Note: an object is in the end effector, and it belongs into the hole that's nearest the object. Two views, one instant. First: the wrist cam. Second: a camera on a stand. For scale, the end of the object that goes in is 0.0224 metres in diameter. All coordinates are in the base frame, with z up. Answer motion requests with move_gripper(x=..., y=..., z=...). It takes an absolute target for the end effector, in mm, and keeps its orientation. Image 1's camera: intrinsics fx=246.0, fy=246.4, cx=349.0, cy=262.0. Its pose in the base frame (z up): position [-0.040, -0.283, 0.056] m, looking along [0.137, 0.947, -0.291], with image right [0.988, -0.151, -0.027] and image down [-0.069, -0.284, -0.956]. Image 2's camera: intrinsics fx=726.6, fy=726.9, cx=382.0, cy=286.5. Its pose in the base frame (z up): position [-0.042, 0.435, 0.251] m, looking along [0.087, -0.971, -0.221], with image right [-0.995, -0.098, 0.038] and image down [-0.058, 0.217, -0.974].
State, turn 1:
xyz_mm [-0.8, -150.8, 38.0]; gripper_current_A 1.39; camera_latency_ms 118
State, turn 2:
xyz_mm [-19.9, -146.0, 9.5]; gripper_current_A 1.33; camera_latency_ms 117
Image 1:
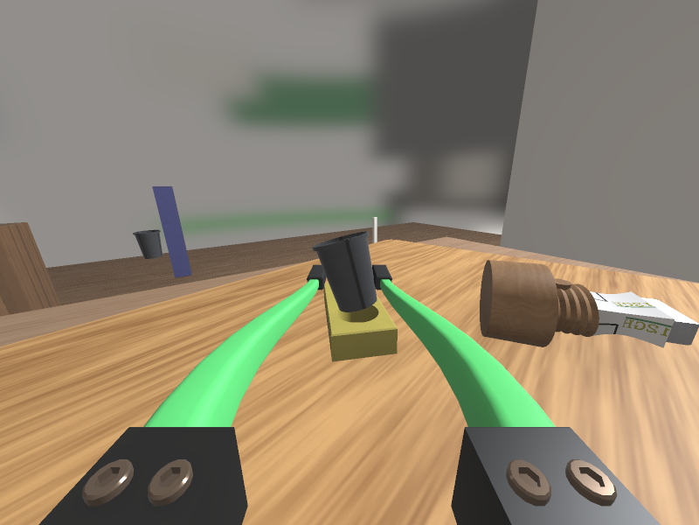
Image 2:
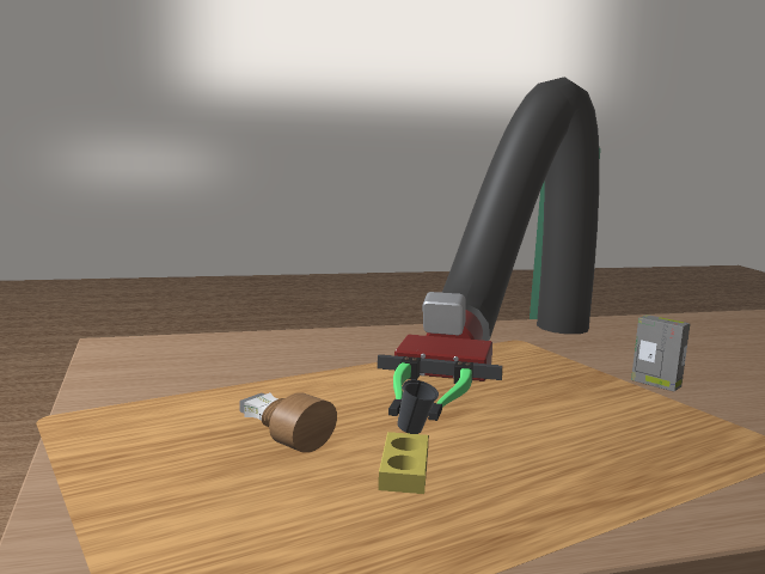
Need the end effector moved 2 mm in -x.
move_gripper(x=-21.9, y=-146.0, z=9.5)
